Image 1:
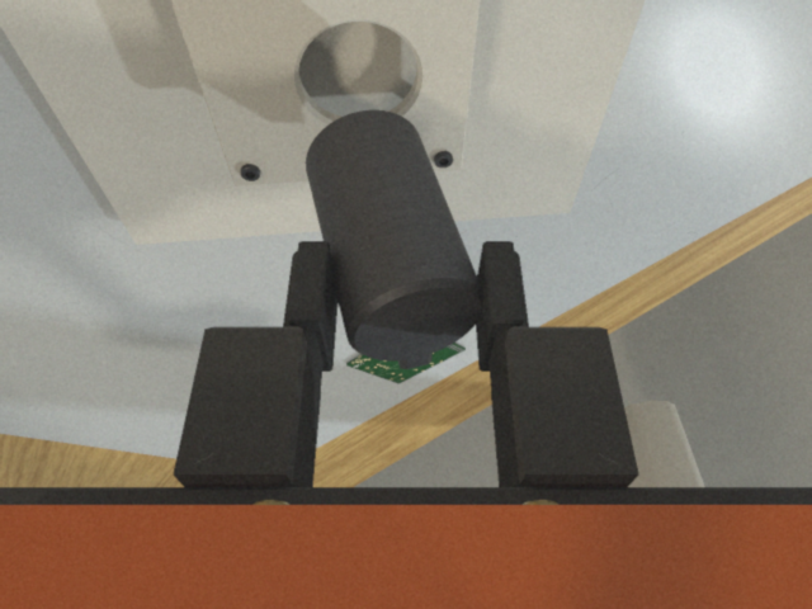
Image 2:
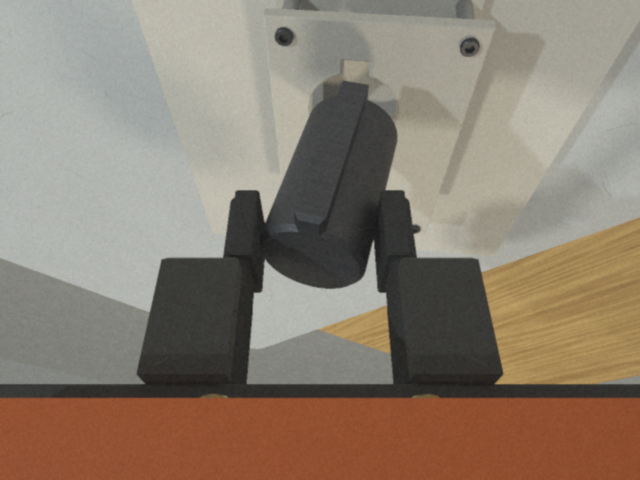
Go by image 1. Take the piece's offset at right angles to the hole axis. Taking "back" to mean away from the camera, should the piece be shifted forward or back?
forward

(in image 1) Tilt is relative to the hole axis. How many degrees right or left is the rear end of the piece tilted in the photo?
10° right.
